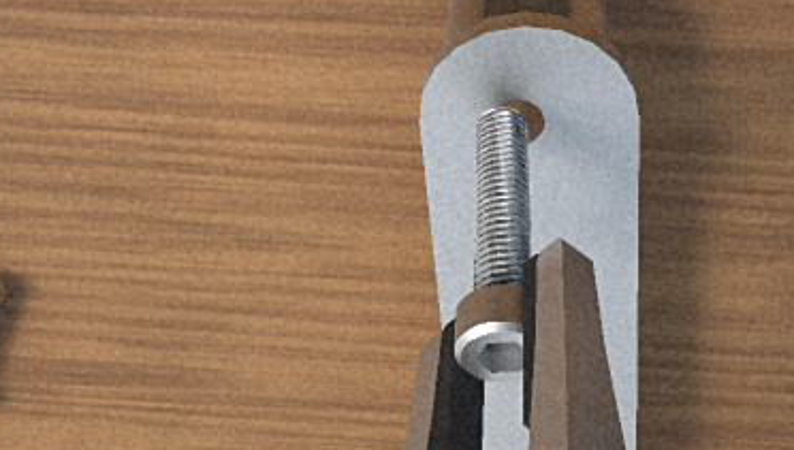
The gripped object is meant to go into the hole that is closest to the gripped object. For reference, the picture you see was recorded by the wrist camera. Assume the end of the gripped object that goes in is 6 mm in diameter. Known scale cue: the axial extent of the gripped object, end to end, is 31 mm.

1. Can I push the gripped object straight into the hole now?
No. Tilt the gripped object's rear end 2° left and 9° to the near side, pivoting on its tip. Shift the gripped object 1.8 mm right and 1.5 mm to the far side. Then guide it straight in.
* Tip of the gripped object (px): (501, 124)
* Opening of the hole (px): (517, 122)
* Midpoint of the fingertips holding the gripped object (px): (504, 298)
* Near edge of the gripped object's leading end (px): (502, 105)
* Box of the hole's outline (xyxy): [490, 99, 544, 144]
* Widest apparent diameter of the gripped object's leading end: 50 px
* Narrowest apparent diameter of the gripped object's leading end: 37 px
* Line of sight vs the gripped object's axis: 44°
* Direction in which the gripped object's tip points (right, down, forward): [0.02, -0.63, 0.78]
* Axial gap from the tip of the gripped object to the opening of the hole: 2.8 mm
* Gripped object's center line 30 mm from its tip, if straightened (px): (491, 312)
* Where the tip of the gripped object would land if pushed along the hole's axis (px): (502, 110)
